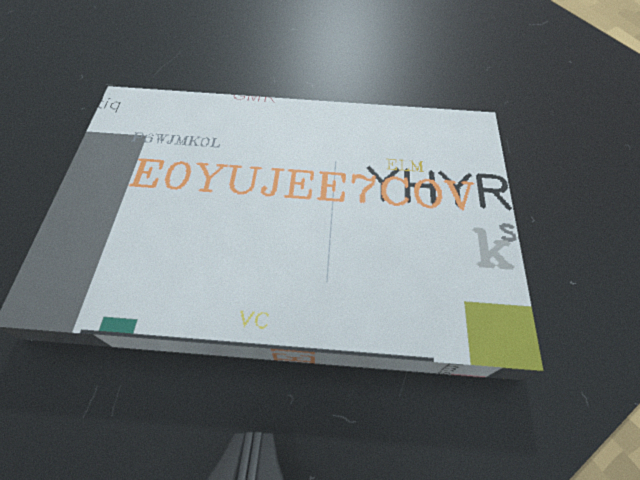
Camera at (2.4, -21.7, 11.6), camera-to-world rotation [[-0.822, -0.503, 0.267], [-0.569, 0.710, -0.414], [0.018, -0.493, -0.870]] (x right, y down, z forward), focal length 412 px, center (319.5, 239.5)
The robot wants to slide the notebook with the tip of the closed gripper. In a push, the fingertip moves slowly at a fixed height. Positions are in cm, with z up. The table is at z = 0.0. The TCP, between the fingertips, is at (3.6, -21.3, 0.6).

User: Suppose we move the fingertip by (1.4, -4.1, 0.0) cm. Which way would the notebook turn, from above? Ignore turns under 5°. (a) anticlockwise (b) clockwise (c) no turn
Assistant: a

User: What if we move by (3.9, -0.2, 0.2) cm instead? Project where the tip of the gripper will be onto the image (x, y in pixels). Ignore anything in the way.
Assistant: (141, 352)

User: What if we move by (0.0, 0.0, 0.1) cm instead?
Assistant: (256, 454)
